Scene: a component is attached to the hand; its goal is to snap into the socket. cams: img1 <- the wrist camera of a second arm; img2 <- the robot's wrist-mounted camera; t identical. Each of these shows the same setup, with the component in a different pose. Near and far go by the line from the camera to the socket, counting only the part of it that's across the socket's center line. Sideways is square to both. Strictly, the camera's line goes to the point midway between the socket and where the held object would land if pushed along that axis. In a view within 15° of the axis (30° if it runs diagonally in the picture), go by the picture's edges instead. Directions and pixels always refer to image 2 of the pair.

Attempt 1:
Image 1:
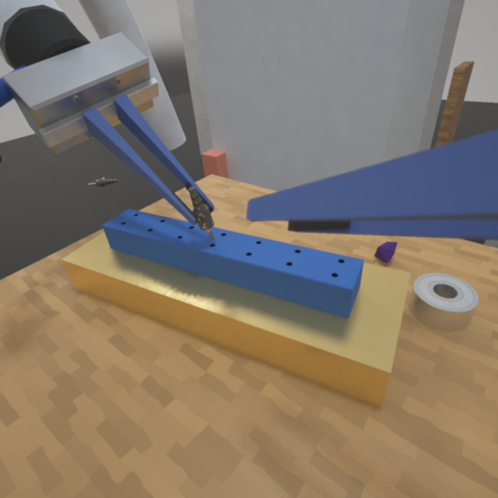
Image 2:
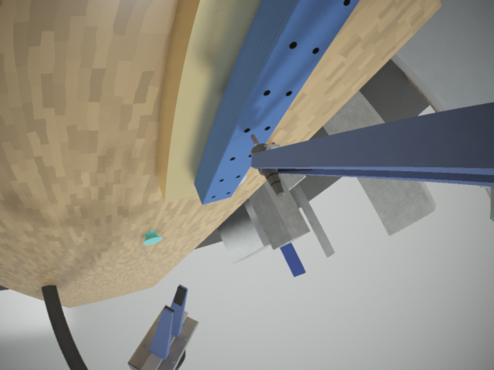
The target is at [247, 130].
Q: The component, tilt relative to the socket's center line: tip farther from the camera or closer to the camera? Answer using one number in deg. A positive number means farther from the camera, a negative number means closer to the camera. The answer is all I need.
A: 12
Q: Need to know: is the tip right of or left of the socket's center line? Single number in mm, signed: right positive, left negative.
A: 1.4
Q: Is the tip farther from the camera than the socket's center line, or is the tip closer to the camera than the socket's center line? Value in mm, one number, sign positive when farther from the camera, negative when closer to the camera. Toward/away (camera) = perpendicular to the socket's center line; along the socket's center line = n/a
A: 0.9
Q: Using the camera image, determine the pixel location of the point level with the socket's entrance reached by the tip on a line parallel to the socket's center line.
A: [249, 130]
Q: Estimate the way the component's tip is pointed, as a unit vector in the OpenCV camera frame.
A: [-0.31, -0.80, 0.51]

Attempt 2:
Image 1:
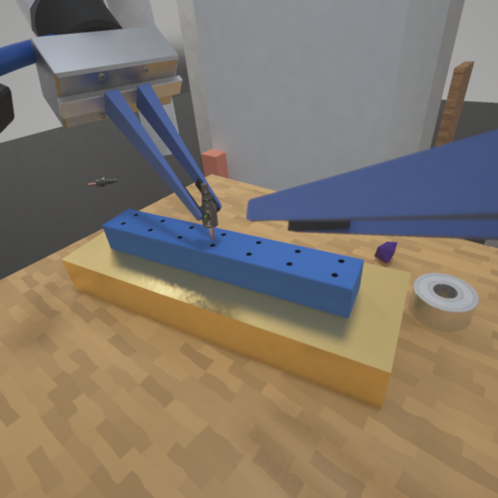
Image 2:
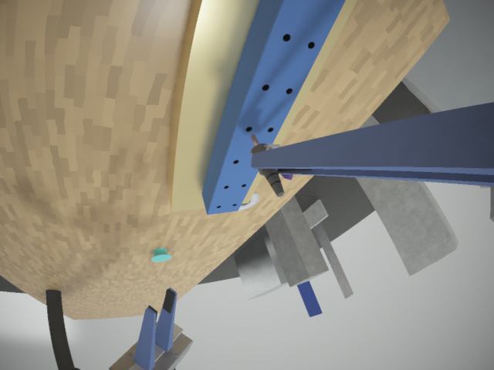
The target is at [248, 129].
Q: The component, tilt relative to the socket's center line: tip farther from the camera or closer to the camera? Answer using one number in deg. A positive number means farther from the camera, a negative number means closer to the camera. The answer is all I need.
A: 0
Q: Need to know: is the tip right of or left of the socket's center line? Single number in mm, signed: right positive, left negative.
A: 0.3
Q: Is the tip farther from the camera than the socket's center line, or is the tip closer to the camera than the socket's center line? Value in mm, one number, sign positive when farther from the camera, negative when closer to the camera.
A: 1.1
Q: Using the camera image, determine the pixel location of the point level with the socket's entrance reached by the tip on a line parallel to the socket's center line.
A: [249, 130]
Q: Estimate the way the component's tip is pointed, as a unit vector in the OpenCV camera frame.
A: [-0.31, -0.80, 0.51]

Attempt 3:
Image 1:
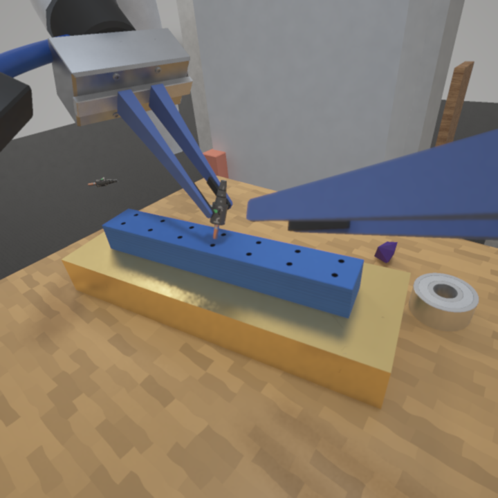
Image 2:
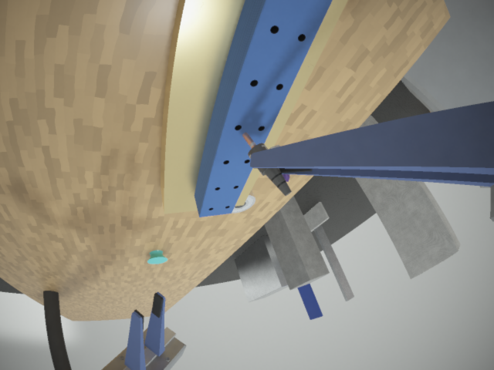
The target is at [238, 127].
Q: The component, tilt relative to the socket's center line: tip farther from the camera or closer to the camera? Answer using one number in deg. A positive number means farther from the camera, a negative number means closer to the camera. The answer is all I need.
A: -16
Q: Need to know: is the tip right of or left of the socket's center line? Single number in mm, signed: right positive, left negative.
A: 1.8
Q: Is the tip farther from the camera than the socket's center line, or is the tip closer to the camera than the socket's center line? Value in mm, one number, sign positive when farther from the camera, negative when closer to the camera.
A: 2.5
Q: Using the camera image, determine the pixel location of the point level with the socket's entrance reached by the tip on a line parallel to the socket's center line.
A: [242, 129]
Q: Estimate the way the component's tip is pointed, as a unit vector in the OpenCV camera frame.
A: [-0.54, -0.79, 0.27]

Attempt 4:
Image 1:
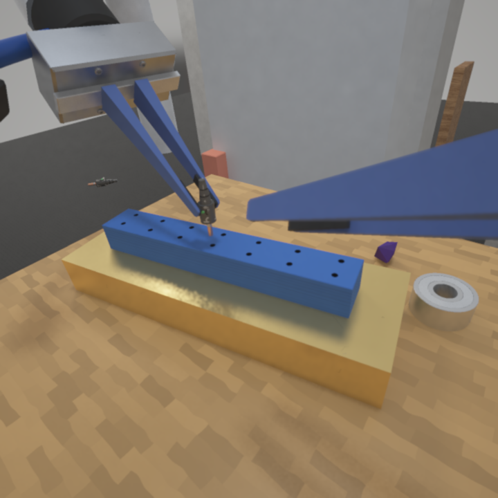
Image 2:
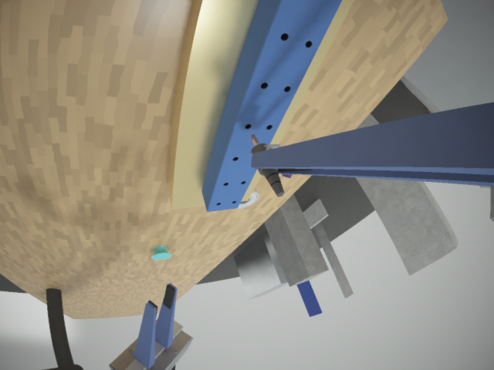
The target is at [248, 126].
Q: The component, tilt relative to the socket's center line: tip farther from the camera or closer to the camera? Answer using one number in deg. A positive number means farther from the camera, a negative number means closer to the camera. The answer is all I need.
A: 0
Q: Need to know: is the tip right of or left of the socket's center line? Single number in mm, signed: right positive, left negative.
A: 0.0
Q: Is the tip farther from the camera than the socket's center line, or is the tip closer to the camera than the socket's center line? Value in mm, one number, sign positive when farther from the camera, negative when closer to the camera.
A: 0.0
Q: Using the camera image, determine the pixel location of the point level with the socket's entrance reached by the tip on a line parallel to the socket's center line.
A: [248, 126]
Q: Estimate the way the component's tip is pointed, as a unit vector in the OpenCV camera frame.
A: [-0.31, -0.80, 0.51]

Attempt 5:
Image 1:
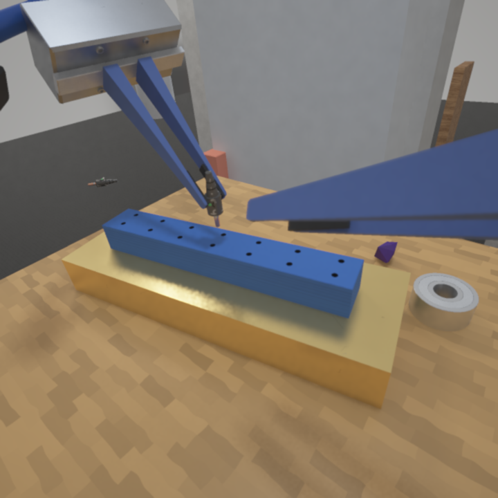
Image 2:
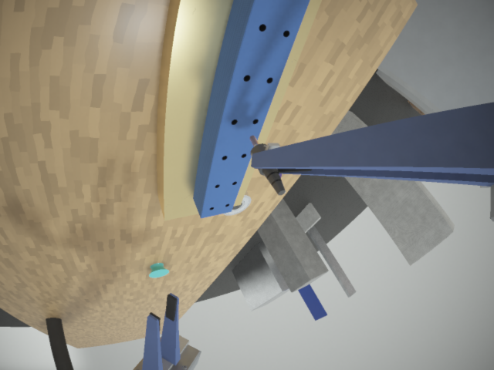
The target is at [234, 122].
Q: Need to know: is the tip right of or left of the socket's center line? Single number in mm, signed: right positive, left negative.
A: 3.5
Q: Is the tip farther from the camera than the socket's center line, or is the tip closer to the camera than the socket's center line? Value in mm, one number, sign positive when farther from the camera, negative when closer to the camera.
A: 6.5
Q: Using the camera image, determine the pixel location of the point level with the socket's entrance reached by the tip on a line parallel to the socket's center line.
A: [243, 124]
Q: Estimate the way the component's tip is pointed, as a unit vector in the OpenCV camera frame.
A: [-0.33, -0.77, 0.55]

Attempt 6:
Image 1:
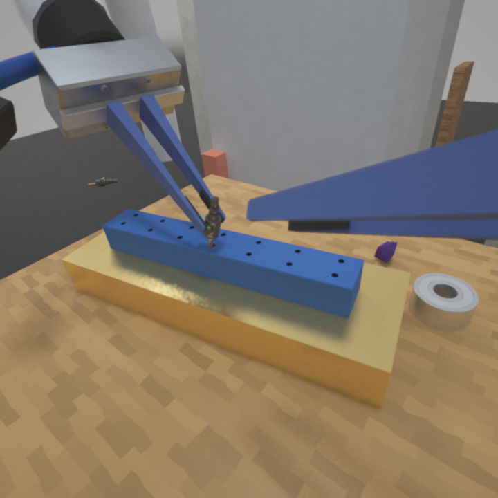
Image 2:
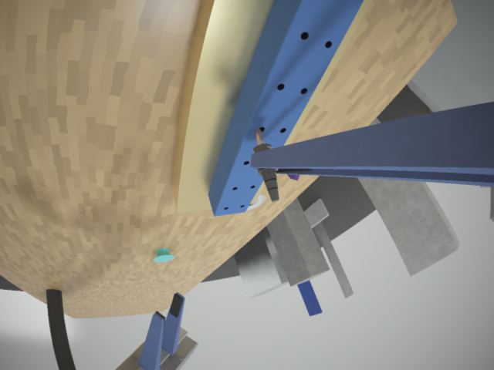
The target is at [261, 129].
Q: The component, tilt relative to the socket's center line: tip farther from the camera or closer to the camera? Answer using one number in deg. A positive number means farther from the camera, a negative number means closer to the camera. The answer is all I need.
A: -12
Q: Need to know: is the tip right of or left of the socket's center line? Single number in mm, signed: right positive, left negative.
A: -2.4
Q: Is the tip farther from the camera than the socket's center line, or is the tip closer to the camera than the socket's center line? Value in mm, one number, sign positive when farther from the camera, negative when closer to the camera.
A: -2.2
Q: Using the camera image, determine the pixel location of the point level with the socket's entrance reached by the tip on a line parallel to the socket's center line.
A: [256, 129]
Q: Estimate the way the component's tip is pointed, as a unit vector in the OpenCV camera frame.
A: [-0.21, -0.93, 0.29]
